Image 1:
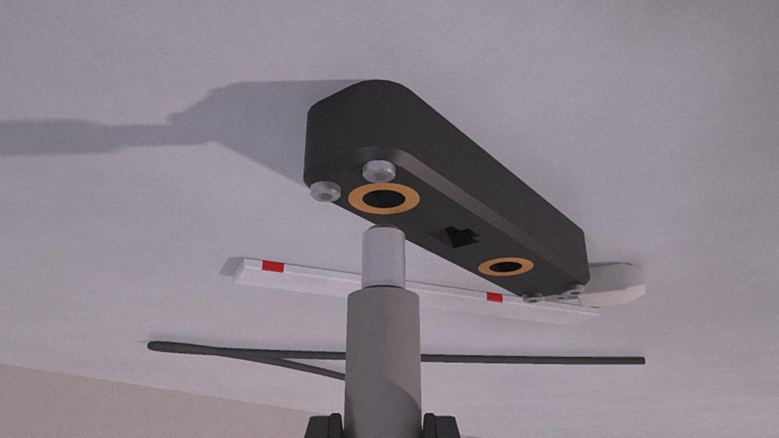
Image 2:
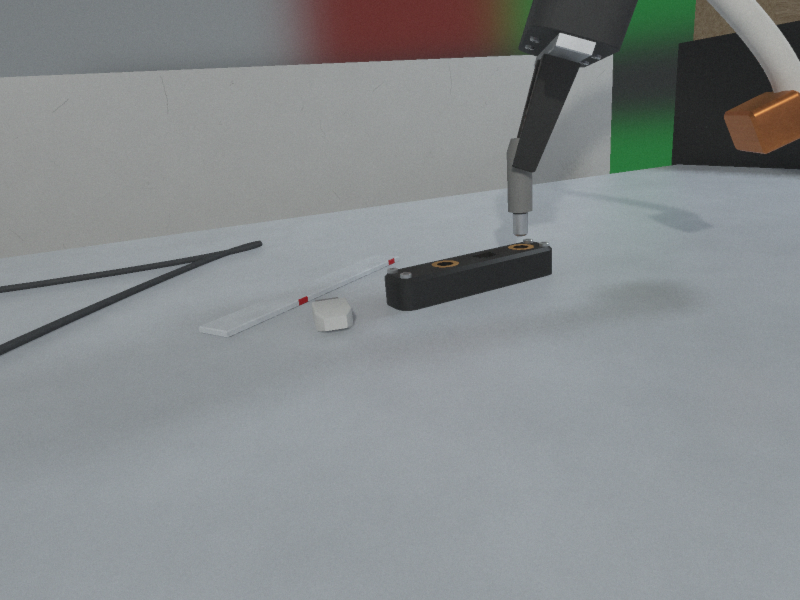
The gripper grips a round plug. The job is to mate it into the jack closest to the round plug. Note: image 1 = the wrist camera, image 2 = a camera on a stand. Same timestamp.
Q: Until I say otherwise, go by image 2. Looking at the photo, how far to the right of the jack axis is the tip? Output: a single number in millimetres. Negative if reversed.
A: 0.0
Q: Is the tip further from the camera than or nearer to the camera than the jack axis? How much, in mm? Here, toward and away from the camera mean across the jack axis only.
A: 0.0 mm
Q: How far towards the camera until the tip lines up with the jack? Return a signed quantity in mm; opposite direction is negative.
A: 0.0
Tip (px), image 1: (383, 229)
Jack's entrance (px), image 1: (383, 199)
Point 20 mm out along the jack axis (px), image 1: (383, 293)
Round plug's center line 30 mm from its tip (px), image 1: (383, 384)
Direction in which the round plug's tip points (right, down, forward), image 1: [0.00, -0.91, 0.41]
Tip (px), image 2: (520, 235)
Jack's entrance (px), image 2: (520, 246)
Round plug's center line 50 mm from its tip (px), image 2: (519, 145)
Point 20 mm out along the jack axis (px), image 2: (520, 212)
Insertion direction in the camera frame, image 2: [0.08, 0.95, 0.30]
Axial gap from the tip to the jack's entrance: 6.8 mm
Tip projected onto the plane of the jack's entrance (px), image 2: (520, 246)
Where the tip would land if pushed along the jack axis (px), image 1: (383, 199)
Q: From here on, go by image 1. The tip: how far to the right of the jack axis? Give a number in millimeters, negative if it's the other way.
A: 0.0
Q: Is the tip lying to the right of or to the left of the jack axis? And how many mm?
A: 0.0 mm
